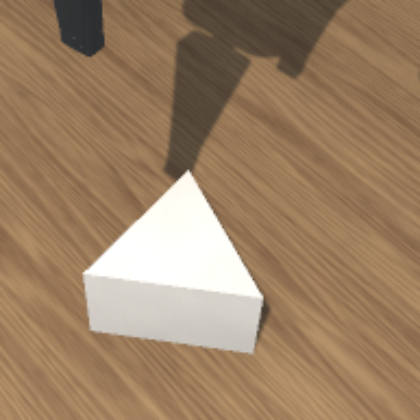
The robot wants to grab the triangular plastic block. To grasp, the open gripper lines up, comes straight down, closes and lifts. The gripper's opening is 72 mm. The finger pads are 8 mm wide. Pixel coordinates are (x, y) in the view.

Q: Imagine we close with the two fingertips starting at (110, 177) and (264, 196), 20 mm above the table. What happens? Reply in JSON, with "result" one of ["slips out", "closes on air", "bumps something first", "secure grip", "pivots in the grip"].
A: {"result": "closes on air"}
